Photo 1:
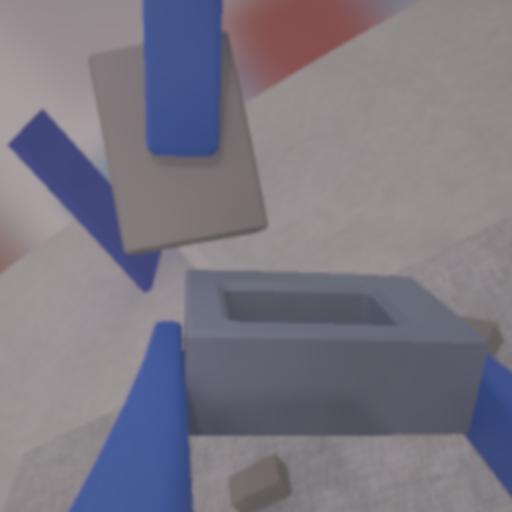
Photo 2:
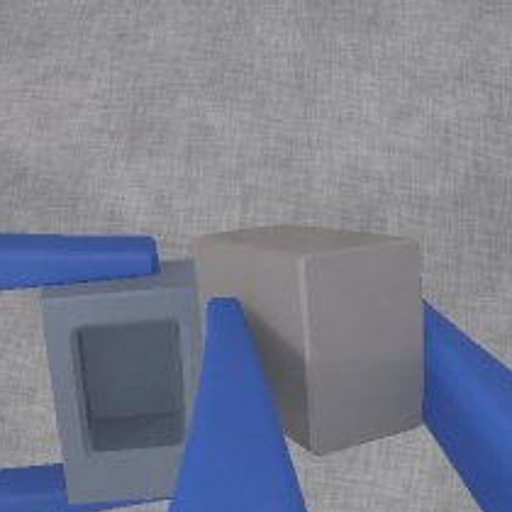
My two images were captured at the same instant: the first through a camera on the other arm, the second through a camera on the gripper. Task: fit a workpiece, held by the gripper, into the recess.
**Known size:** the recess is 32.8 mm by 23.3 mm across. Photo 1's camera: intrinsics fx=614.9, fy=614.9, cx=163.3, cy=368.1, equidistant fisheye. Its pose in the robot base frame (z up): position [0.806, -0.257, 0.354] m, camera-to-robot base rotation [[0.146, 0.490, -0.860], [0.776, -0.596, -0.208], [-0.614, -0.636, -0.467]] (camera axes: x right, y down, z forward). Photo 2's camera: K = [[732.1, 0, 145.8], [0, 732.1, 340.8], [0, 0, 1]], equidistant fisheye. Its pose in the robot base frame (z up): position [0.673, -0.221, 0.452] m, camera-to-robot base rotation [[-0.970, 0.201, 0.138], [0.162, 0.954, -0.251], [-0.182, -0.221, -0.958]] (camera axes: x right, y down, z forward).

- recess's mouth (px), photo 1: (308, 301)
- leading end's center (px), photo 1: (196, 242)
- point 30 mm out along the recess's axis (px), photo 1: (318, 149)
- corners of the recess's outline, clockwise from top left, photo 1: (223, 282), (370, 287), (404, 323), (231, 319)
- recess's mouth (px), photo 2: (134, 392)
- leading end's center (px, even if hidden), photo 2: (248, 303)
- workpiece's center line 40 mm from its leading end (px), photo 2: (347, 339)
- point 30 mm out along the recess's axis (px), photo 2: (140, 465)
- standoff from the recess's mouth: 5.7 mm
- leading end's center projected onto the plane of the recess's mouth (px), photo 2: (243, 294)
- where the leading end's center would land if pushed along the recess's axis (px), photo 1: (195, 266)
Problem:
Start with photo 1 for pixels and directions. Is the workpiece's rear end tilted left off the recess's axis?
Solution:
yes
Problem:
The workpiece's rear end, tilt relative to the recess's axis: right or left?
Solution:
left
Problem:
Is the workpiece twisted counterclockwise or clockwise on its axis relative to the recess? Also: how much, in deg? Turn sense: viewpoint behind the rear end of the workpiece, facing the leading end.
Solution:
counterclockwise, 1°
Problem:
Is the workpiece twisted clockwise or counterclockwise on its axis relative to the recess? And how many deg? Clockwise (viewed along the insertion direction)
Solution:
counterclockwise, 1°
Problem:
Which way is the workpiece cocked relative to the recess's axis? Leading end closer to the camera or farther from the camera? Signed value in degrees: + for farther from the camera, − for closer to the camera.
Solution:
-13
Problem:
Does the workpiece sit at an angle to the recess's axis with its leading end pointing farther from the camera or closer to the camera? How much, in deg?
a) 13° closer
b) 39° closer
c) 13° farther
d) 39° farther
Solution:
a
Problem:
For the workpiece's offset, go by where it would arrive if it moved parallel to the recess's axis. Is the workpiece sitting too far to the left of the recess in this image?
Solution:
Yes
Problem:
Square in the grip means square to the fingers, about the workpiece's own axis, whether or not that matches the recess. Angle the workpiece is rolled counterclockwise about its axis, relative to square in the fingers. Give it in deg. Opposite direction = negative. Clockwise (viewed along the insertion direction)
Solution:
6
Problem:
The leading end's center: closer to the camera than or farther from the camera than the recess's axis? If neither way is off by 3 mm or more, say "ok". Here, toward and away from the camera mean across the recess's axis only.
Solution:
farther
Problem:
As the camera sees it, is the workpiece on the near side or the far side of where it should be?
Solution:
the far side
